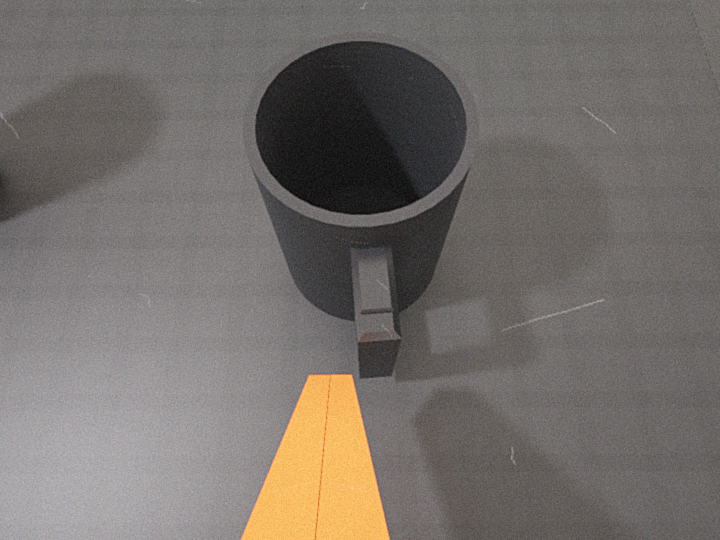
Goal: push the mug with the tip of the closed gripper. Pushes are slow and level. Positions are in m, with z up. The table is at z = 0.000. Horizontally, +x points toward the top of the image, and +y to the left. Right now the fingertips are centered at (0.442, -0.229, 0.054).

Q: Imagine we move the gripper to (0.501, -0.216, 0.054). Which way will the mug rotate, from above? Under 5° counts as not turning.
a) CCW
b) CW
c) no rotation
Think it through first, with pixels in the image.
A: The push goes from (331, 393) to (299, 221).
In the image, it goes mostly up.
The center of mass is at (363, 221). Projected to the push's height, it's at (363, 203).
The push's line passes left of the center of mass.
Pushing up, left of the center of mass, turns it clockwise.
Answer: b

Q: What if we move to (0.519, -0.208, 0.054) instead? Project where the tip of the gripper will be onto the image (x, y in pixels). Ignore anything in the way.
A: (279, 176)

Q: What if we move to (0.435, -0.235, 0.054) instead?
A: (352, 417)

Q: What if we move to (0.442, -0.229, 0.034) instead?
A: (335, 402)

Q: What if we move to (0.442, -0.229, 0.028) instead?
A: (336, 404)

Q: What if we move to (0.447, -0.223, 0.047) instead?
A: (316, 380)
